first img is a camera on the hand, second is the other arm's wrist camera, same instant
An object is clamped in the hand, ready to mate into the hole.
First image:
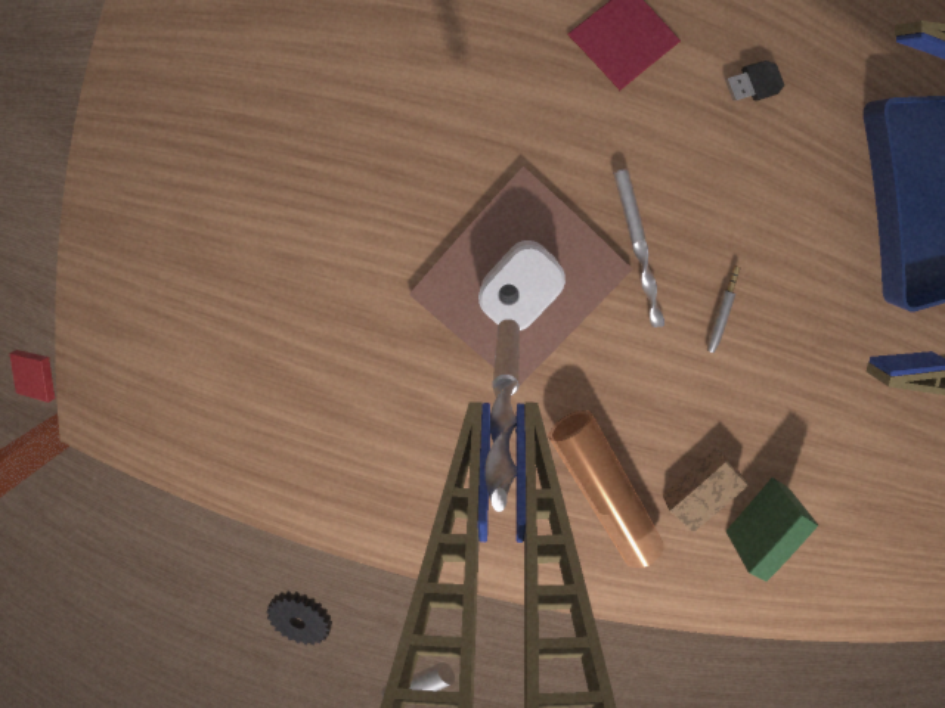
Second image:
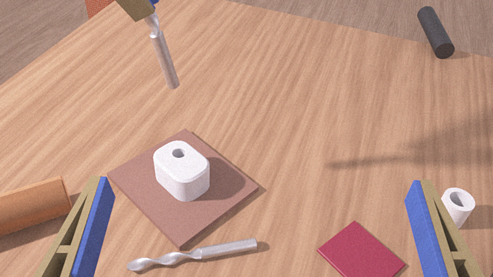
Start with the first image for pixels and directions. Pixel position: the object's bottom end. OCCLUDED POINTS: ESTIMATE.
[508, 327]
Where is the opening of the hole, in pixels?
[508, 294]
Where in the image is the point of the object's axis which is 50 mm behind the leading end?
[504, 416]
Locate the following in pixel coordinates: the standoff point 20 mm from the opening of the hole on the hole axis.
[508, 304]
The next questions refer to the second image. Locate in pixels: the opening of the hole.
[179, 152]
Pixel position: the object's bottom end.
[174, 86]
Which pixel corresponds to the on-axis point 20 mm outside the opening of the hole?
[177, 131]
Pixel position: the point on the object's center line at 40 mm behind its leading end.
[153, 26]
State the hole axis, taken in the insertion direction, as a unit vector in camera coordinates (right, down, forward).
[-0.06, 0.73, 0.68]
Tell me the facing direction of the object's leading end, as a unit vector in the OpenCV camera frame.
[0.17, 0.74, 0.65]
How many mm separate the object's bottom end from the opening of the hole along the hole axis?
57.4 mm
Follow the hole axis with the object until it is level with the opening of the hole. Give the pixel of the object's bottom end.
[179, 152]
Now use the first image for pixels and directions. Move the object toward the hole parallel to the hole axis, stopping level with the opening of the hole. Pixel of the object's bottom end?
[508, 294]
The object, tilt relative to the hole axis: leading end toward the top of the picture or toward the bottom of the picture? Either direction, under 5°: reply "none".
up
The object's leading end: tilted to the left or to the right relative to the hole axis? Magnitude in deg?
right, 1°
